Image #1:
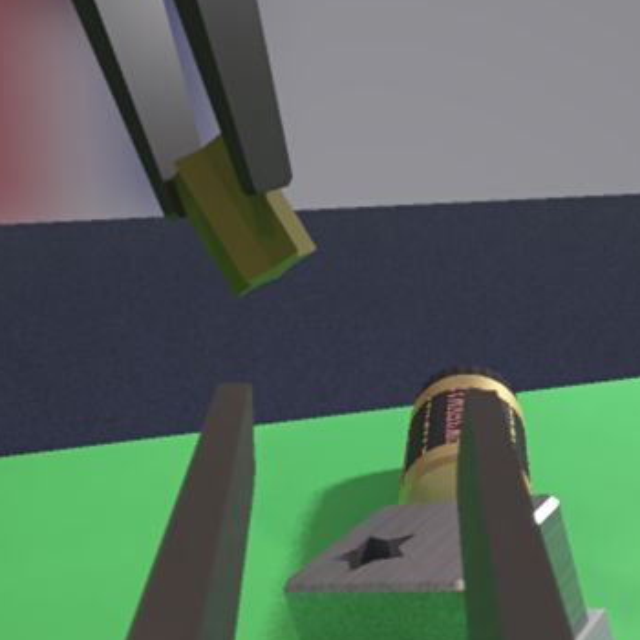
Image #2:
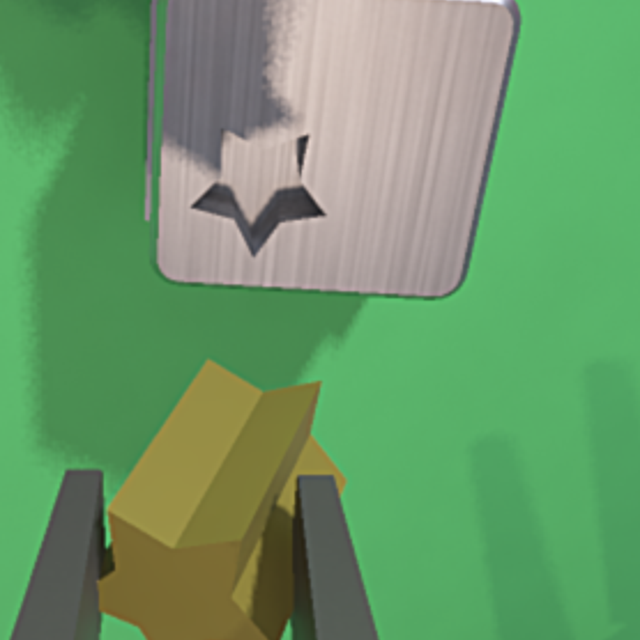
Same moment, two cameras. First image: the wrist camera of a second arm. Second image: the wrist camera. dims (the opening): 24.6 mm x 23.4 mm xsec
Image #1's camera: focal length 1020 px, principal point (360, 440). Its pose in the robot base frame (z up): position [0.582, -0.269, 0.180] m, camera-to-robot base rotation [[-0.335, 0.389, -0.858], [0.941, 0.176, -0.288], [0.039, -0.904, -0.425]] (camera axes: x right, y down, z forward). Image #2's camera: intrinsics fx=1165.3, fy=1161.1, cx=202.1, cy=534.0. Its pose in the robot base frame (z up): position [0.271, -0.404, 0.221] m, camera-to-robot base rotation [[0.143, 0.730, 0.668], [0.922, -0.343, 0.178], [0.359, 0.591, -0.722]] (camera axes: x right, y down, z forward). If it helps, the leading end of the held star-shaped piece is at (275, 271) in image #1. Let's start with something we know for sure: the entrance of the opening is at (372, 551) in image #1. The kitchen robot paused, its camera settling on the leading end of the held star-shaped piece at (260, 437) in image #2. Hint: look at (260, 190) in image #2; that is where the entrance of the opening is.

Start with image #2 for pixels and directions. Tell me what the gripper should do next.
Tilt the held star-shaped piece's back end 18° right, pivoting on its leading end. Twist it 2° clockwise, as seen from its back end. Move the held star-shaped piece 2.1 mm right and 2.2 mm towards the camera. Then guide it straight in.
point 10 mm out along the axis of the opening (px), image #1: (362, 516)
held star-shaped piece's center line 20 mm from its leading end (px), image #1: (232, 200)
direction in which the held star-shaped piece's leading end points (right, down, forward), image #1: [0.52, 0.85, 0.04]
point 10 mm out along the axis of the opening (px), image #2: (261, 212)
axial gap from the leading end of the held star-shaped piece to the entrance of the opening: 75.8 mm
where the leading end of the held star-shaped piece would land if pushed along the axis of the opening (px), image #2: (248, 203)
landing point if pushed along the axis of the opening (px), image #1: (362, 555)
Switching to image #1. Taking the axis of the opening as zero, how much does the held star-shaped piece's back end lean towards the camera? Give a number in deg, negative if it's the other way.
-11
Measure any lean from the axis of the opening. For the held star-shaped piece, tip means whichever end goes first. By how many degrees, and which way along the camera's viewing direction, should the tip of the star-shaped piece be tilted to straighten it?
11° away from the camera
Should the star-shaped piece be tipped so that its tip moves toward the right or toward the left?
Its tip should move toward the left.
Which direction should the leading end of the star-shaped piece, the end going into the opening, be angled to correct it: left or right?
left
